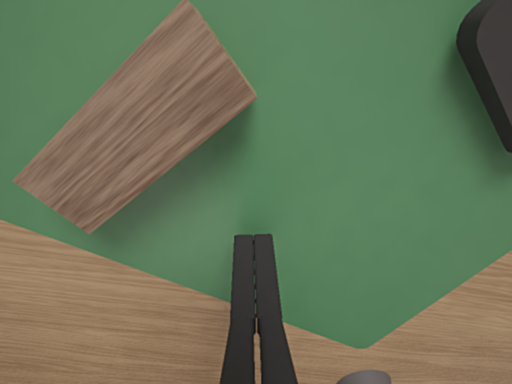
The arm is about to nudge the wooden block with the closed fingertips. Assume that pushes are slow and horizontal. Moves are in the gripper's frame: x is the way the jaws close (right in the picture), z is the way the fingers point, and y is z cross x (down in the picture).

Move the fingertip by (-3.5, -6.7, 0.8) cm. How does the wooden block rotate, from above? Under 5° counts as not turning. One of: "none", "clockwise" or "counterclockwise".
counterclockwise

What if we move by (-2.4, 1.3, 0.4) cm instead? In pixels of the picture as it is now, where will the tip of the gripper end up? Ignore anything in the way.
(211, 255)
